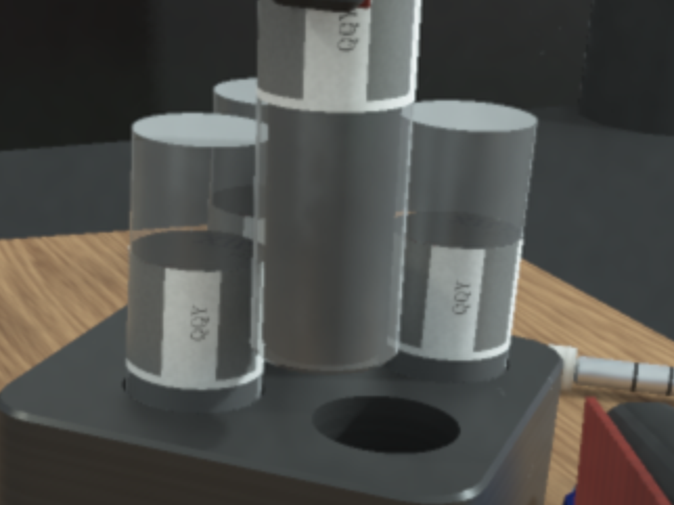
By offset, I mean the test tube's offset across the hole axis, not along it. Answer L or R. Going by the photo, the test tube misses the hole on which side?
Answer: L

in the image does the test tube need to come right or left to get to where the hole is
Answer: right

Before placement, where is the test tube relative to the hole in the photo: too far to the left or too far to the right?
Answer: It's too far to the left.

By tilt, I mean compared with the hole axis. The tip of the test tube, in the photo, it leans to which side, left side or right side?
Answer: right

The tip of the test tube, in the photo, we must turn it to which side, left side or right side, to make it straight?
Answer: left

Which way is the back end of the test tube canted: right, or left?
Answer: It's canted left.

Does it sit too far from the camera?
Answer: No.
